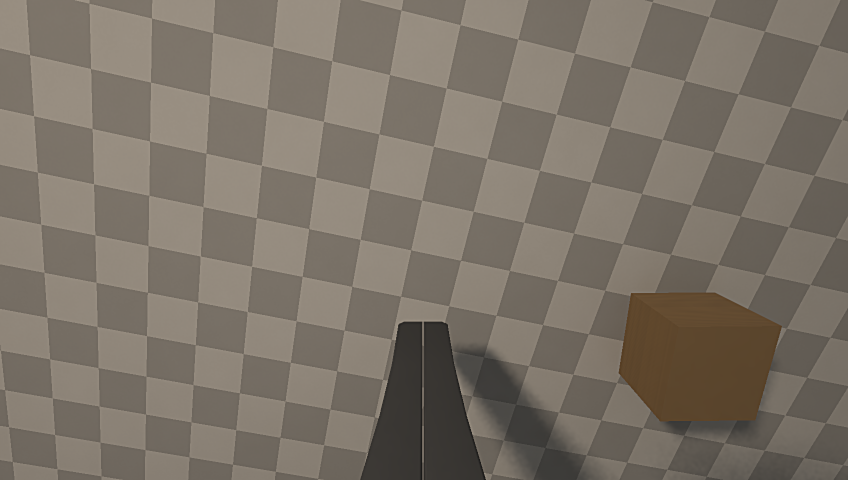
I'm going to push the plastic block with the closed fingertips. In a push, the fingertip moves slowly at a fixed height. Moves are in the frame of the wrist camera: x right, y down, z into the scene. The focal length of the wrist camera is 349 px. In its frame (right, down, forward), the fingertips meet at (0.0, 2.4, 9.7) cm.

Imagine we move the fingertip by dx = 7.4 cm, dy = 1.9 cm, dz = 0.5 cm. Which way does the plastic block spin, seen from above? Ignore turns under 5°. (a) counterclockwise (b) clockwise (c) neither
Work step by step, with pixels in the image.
The push goes from (423, 327) to (677, 386).
In the image, it goes mostly right.
The center of mass is at (689, 352). Projected to the push's height, it's at (701, 362).
The push's line passes below the center of mass.
Pushing right, below the center of mass, turns it counterclockwise.
Answer: a
